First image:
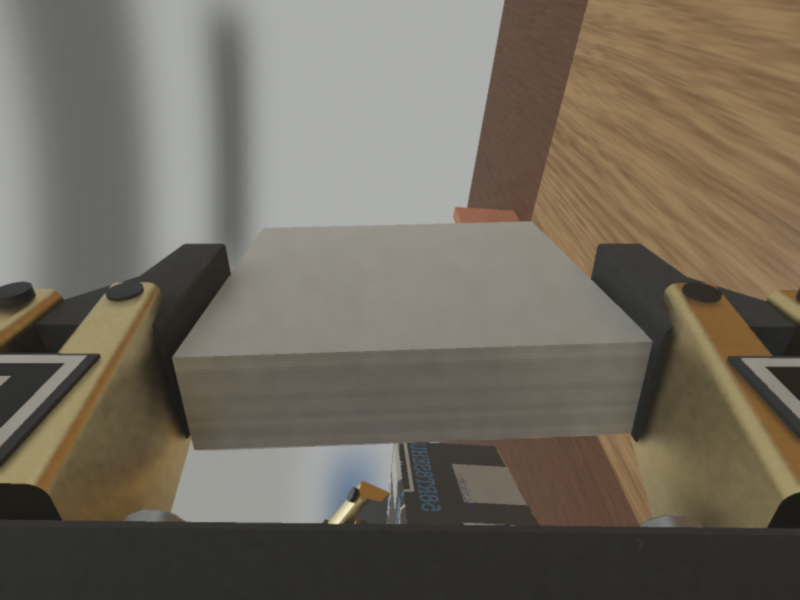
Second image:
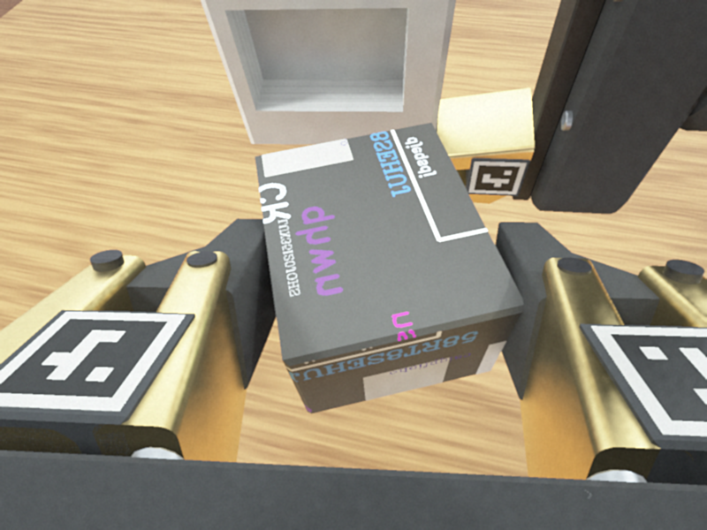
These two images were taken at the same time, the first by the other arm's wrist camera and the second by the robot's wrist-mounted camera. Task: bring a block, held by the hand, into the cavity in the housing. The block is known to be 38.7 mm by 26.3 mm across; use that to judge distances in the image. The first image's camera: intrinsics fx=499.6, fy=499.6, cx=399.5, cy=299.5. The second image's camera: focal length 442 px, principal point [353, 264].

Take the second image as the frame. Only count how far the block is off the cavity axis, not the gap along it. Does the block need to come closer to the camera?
Yes.
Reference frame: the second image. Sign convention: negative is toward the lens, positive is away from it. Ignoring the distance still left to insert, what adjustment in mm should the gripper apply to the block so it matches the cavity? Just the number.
-7.6
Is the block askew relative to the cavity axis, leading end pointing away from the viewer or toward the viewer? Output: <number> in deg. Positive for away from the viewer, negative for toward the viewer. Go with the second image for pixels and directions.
9.4
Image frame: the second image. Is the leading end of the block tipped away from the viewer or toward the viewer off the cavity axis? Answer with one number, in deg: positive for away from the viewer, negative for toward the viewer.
9.4
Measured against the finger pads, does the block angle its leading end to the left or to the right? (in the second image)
left
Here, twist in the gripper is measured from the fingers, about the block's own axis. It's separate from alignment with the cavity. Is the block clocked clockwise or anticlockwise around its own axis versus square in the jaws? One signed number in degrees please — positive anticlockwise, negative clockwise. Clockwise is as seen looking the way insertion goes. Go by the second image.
0.9
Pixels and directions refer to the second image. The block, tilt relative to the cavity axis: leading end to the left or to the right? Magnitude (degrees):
14.9° left
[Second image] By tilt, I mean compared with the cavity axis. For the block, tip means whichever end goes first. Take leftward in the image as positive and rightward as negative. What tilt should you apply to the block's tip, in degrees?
-14.9°
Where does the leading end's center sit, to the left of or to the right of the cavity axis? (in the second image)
right
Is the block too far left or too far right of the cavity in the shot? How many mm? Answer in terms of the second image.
Right, 9.2 mm
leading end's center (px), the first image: [459, 480]
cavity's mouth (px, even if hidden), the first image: [414, 343]
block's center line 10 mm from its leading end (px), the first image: [454, 523]
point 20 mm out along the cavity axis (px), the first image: [414, 423]
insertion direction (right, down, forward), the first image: [-0.01, -0.91, -0.42]
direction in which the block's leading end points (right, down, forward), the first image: [0.09, -0.99, -0.15]
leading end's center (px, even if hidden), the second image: [348, 181]
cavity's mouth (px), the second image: [322, 66]
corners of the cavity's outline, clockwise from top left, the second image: [224, 10], [409, 7], [402, 111], [256, 110]
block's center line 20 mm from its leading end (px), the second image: [367, 245]
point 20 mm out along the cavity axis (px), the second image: [314, 123]
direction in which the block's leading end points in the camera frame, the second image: [-0.22, -0.80, 0.57]
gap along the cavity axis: 29.4 mm
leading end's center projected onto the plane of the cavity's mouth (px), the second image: [355, 95]
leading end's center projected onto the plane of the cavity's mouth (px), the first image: [465, 363]
